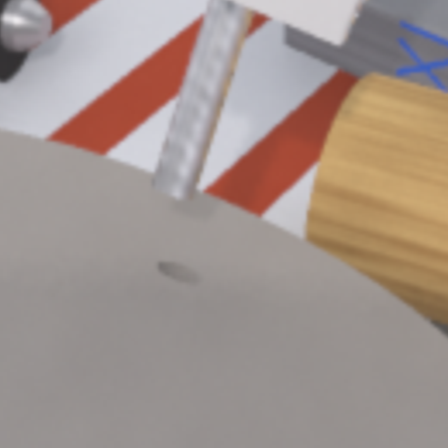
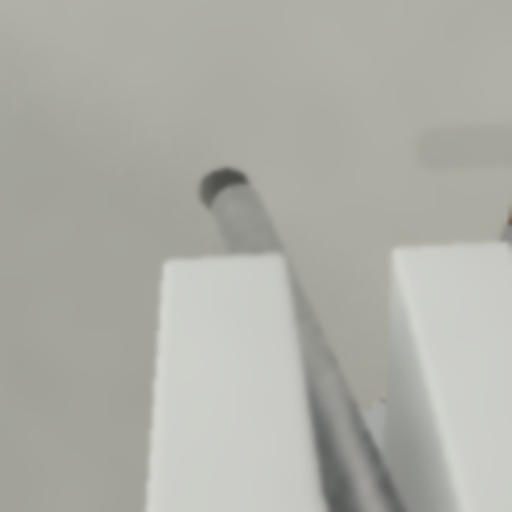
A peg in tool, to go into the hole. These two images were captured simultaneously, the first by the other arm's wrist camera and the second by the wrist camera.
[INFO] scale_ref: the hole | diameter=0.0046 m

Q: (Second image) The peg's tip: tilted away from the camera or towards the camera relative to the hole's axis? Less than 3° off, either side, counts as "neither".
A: neither
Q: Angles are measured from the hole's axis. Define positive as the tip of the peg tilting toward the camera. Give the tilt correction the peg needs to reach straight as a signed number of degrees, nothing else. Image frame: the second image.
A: 2
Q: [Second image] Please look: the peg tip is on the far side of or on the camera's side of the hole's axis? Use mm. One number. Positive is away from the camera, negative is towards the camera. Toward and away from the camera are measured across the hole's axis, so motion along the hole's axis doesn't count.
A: -3.3
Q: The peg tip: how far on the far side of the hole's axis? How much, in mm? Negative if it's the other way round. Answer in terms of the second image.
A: -3.3
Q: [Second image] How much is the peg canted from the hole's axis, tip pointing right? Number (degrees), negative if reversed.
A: -7
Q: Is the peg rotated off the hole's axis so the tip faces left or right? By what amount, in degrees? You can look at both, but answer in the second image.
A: Left, 7°
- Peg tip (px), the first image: [172, 191]
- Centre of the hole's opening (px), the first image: [179, 272]
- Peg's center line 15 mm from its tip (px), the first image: [220, 40]
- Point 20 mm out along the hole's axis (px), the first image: [251, 81]
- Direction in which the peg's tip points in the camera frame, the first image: [-0.30, 0.91, 0.27]
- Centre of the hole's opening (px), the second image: [224, 190]
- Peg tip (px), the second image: [237, 207]
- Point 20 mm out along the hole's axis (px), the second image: [256, 349]
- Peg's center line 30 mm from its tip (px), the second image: [348, 468]
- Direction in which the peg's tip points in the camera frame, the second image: [-0.21, -0.35, 0.91]
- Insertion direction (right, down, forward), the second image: [-0.11, -0.40, 0.91]
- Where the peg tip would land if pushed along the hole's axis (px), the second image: [226, 157]
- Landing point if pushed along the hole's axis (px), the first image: [147, 258]
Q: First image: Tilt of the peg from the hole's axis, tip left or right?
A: Right
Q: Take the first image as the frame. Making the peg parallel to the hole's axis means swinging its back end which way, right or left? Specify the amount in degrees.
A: Right, 3°
